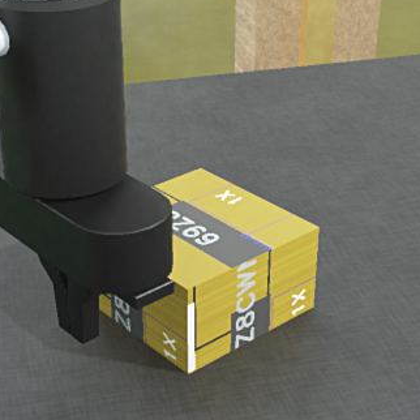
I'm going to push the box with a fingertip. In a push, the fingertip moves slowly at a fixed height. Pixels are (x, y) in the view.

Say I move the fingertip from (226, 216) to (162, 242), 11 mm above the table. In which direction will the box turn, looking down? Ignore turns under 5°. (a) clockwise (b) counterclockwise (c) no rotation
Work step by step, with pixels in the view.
In the view, it goes mostly left.
The center of mass is at (195, 262). Projected to the push's height, it's at (195, 283).
The push's line passes above the center of mass.
Pushing left, above the center of mass, turns it counterclockwise.
Answer: b
